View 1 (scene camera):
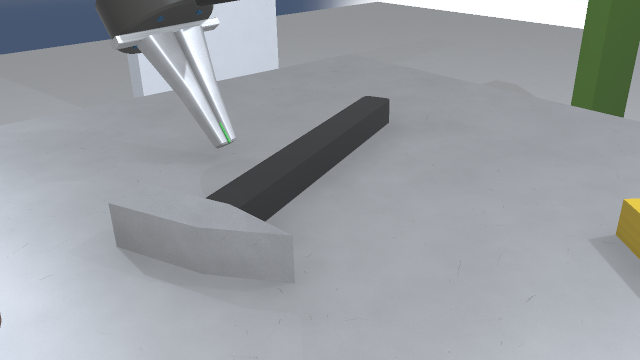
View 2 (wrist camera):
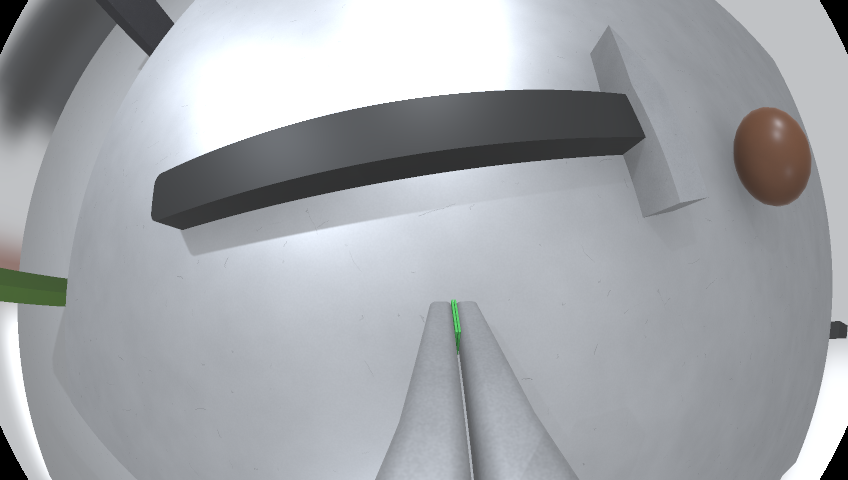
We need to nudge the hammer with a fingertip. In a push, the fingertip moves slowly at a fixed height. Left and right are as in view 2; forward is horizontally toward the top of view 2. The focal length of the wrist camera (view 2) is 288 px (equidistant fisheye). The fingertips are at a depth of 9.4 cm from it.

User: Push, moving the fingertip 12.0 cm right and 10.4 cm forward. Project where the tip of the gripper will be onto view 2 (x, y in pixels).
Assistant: [653, 101]

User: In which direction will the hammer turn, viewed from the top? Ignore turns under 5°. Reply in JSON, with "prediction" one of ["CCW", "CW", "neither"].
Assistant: {"prediction": "CCW"}

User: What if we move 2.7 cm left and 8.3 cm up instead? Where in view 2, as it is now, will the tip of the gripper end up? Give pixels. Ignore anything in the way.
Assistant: [164, 377]

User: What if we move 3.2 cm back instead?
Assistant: [451, 400]

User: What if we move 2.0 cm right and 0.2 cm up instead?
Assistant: [513, 309]

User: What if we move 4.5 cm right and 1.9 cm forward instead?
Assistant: [570, 254]
